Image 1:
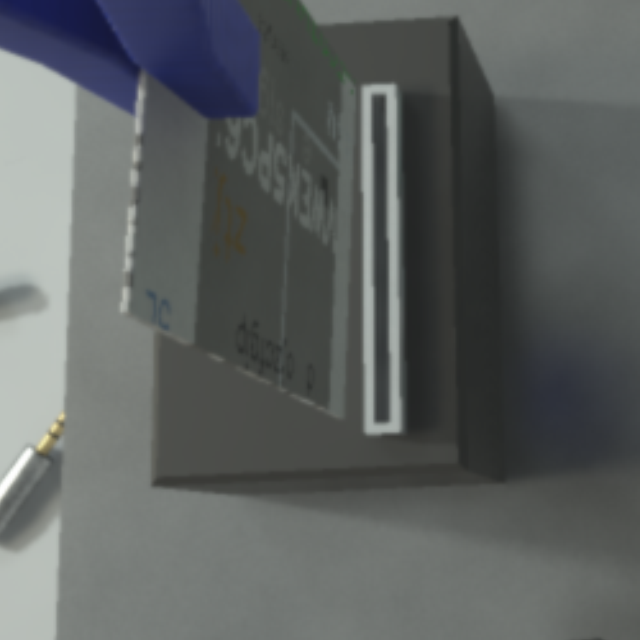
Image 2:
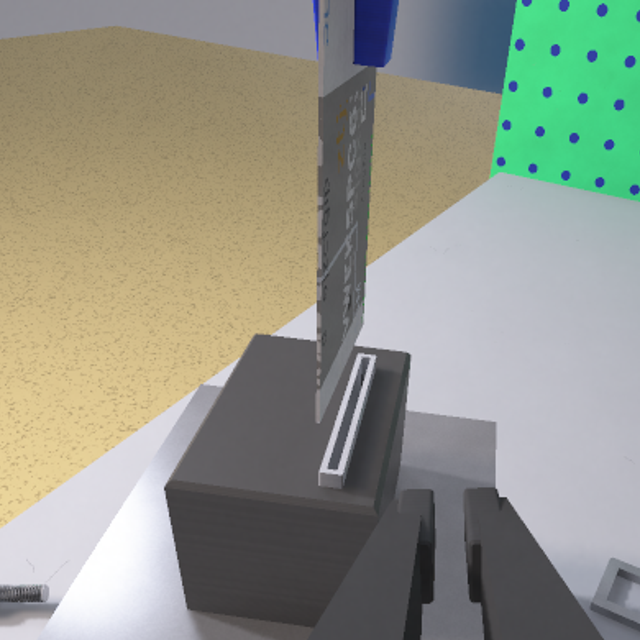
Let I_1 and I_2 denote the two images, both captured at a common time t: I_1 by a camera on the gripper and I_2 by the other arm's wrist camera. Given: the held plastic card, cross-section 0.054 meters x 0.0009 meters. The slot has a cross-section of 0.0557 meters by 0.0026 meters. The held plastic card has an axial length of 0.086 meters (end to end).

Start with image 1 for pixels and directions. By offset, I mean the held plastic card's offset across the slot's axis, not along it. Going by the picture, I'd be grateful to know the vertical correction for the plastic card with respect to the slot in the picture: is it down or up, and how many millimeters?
Up, 1 mm

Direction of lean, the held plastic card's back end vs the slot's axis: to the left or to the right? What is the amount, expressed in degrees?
0.0 degrees

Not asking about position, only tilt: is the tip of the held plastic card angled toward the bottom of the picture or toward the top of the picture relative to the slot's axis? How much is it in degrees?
1.9 degrees down

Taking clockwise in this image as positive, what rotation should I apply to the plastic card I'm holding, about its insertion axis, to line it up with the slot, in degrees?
-2.0°
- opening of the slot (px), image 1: (380, 254)
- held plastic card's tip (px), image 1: (347, 246)
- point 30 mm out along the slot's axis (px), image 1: (336, 214)
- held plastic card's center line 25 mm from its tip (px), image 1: (305, 205)
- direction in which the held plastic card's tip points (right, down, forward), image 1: [0.06, 0.25, 0.97]
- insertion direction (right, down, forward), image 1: [0.06, 0.21, 0.98]
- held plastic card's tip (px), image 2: (342, 368)
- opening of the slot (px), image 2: (351, 406)
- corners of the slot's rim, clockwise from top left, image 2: (362, 356), (370, 357), (337, 470), (326, 468)
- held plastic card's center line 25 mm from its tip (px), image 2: (345, 277)
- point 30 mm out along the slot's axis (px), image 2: (354, 307)
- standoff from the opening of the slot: 13 mm
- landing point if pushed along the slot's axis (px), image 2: (341, 407)
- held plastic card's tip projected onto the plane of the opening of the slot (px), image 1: (365, 261)
